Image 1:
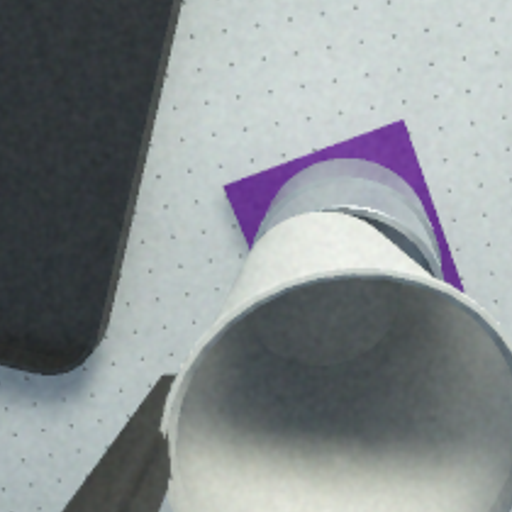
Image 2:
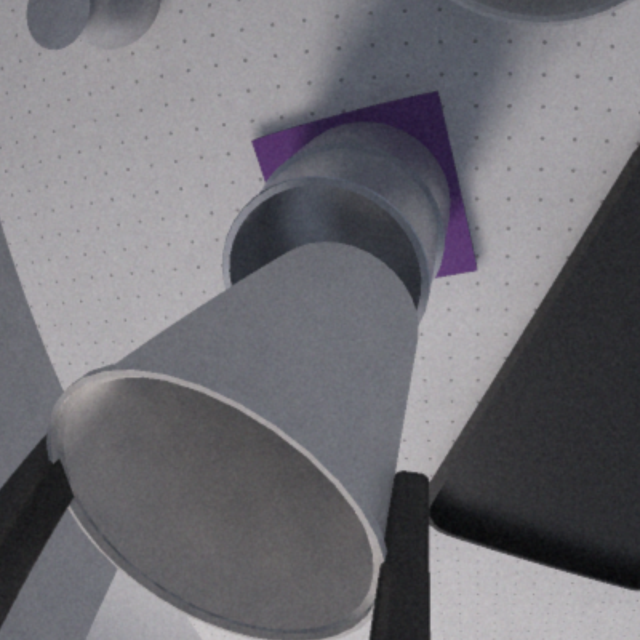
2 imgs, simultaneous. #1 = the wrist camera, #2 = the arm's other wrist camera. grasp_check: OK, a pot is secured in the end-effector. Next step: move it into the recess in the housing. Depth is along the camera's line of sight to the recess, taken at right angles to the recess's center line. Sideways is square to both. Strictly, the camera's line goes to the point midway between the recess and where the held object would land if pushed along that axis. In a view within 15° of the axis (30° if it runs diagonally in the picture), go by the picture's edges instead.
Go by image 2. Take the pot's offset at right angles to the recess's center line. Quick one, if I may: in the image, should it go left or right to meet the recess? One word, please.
left
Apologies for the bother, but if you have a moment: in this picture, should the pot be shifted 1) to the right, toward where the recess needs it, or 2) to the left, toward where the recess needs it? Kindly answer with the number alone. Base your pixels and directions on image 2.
2
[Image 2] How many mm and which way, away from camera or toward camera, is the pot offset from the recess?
4.9 mm away from the camera.
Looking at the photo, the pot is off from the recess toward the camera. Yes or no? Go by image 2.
No
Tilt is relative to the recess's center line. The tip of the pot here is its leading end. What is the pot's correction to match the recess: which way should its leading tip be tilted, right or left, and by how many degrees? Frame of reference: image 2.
Left, 6 degrees
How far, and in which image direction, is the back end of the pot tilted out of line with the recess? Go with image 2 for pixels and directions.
6° to the left
